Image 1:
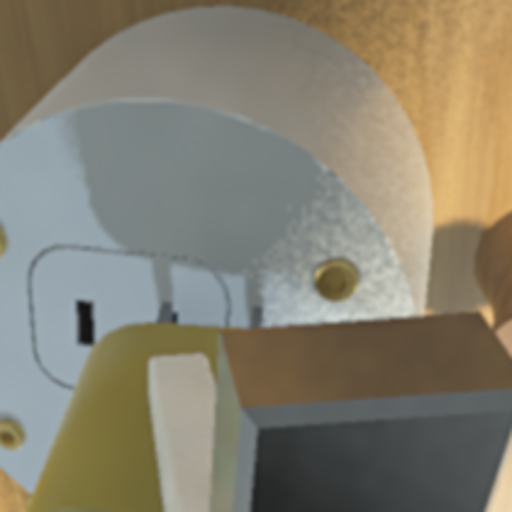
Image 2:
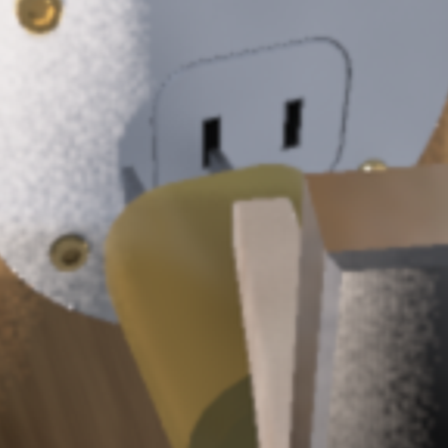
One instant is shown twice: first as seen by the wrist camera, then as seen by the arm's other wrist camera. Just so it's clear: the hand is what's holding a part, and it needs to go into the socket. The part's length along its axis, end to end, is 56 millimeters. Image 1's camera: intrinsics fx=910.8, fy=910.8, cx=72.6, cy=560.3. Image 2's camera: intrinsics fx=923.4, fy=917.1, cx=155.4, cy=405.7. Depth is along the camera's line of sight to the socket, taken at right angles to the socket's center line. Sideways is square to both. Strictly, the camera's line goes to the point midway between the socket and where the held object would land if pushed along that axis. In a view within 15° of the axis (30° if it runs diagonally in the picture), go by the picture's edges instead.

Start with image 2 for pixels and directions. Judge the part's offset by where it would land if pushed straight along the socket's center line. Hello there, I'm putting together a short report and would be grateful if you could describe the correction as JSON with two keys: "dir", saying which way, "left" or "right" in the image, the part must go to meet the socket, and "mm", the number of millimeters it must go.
{"dir": "right", "mm": 12.4}

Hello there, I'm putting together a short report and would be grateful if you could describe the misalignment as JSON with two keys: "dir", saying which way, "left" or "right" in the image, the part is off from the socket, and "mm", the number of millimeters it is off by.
{"dir": "left", "mm": 12.4}

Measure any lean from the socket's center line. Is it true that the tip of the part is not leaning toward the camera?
Yes

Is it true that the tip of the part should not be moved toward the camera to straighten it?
No

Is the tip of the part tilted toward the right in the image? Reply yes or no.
yes
